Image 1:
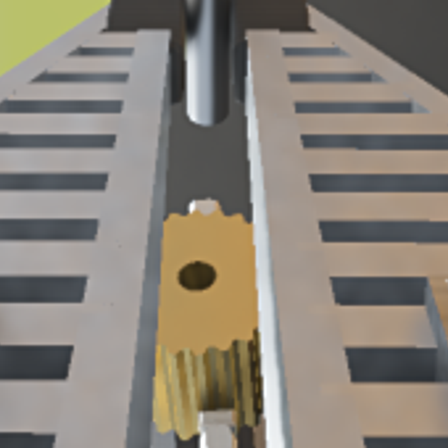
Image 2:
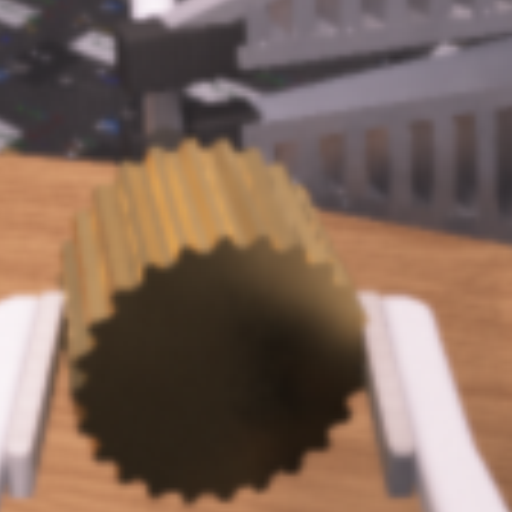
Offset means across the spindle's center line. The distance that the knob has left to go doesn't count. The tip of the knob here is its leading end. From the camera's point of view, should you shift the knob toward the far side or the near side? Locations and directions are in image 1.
The far side
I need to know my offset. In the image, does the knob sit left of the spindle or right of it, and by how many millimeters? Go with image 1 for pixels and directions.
Left of it, 1.6 mm
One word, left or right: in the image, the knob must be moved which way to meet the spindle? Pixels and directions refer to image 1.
right
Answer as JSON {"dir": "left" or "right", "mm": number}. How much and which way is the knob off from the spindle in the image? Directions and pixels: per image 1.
{"dir": "left", "mm": 1.6}
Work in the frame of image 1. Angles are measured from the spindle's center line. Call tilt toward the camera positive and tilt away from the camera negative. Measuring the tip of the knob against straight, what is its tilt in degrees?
-7°
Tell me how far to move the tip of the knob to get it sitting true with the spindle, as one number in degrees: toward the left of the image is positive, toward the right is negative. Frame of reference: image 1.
-4°
